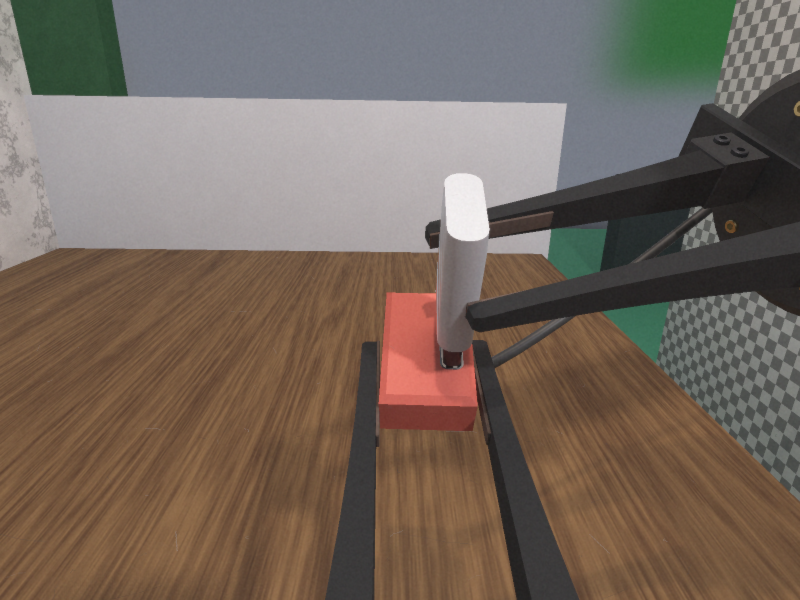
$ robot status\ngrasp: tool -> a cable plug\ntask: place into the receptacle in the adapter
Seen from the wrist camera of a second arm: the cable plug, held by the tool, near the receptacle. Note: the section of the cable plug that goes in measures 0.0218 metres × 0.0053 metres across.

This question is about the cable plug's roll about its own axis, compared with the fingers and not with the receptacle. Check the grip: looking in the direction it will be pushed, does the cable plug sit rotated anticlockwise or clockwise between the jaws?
It sits rotated clockwise between the jaws.
